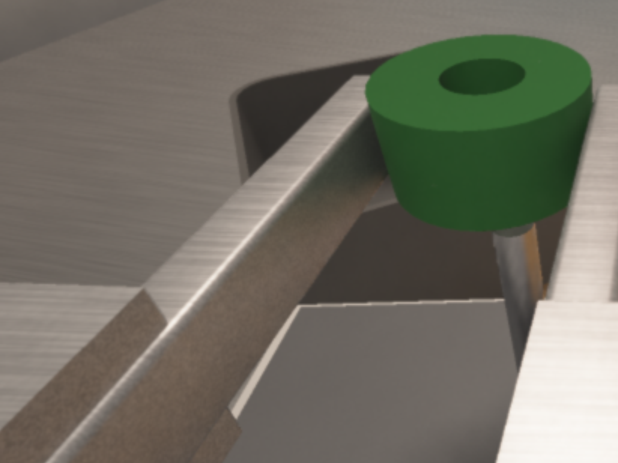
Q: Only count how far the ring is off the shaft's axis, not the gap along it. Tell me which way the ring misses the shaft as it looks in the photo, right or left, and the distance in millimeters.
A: Left, 1 millimeter

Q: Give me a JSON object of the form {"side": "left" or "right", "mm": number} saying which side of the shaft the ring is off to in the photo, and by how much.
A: {"side": "left", "mm": 1}

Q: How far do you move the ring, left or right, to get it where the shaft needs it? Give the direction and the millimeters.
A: 1 mm right
